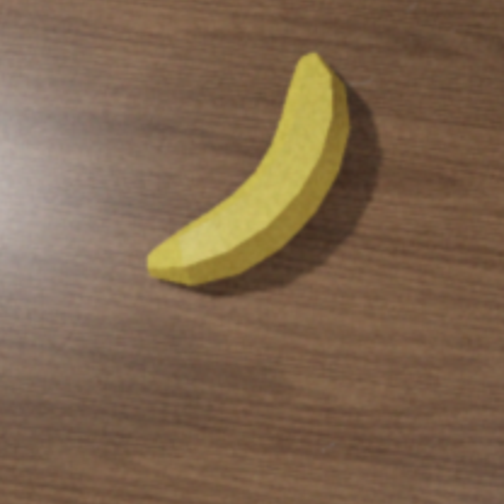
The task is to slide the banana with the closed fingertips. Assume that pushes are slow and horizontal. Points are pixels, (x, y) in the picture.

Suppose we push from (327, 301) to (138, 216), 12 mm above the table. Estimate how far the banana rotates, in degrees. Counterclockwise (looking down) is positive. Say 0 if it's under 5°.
-31
